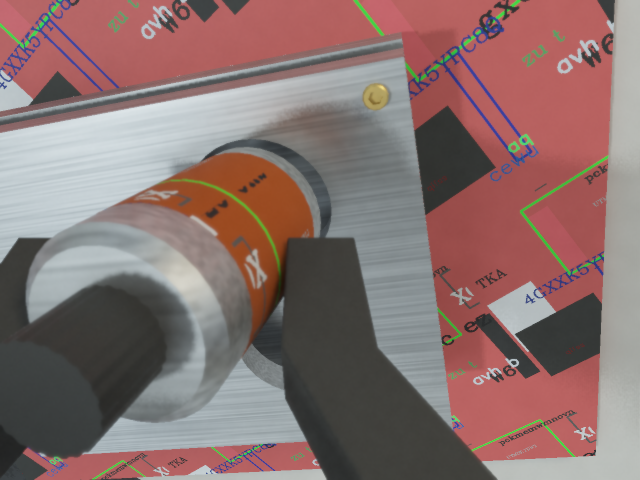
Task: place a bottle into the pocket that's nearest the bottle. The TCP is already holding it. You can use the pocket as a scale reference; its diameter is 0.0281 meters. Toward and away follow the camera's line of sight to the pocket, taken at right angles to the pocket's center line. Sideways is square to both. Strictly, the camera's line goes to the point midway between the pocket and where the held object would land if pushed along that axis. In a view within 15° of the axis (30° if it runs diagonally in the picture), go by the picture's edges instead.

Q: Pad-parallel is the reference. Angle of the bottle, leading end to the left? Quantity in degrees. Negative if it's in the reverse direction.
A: -14
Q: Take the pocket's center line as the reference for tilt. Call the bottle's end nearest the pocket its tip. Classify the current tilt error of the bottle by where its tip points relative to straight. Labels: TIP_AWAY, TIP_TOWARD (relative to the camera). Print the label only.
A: TIP_AWAY
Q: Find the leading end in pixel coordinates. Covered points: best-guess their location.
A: [255, 214]
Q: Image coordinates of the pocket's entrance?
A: [258, 208]
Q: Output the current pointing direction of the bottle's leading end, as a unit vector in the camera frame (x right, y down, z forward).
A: [0.24, -0.34, 0.91]
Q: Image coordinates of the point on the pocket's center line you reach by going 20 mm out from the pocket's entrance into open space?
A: [233, 264]
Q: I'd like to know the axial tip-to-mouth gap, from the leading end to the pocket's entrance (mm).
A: 2.5 mm
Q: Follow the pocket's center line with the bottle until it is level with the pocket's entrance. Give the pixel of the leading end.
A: [258, 208]
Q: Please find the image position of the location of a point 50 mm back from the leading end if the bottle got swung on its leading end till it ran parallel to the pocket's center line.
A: [162, 420]
